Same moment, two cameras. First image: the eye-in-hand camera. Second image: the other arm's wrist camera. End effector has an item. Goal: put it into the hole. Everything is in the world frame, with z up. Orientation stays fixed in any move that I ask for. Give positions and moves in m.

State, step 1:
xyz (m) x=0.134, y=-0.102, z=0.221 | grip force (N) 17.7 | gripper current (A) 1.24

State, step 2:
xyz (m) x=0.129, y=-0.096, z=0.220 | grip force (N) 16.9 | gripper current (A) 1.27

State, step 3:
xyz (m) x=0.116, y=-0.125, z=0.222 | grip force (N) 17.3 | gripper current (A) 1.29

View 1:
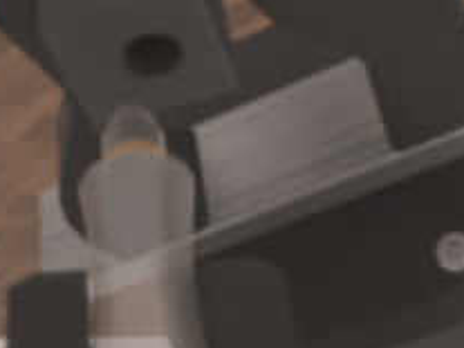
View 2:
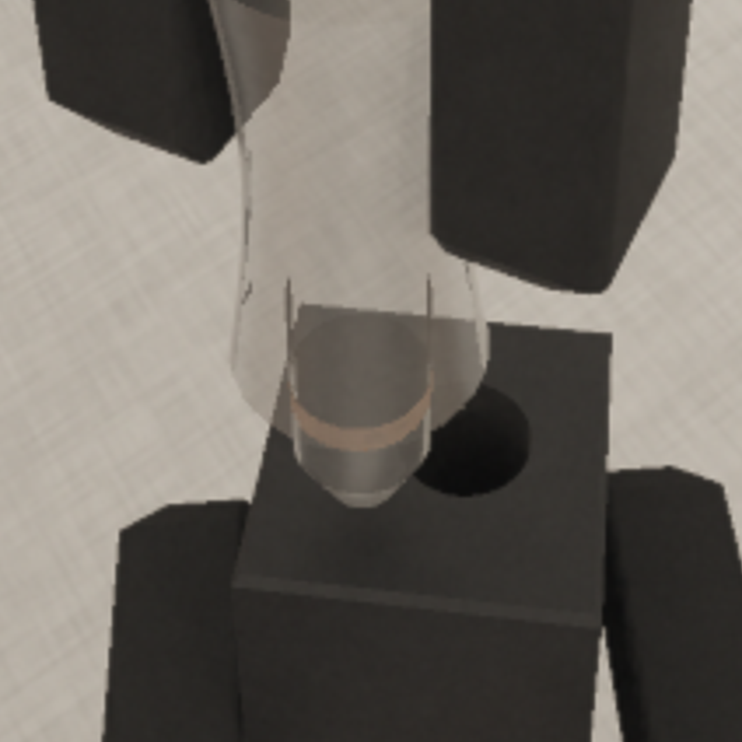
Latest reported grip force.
17.3 N
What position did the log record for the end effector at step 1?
x=0.134, y=-0.102, z=0.221
